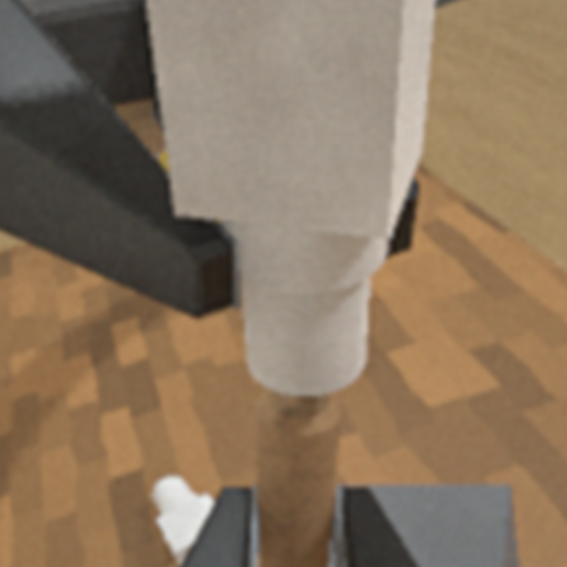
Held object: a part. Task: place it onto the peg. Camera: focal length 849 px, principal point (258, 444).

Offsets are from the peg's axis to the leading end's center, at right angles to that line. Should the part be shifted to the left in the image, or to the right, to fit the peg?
It should be shifted to the left.
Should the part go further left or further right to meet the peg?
left
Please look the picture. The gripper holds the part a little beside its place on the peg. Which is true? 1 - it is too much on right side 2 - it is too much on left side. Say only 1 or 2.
1
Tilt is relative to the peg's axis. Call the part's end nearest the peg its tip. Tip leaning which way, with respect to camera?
Away from the camera.
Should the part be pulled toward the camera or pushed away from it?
pushed
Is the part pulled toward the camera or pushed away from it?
pulled
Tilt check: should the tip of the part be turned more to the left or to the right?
left
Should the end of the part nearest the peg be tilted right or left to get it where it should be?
left
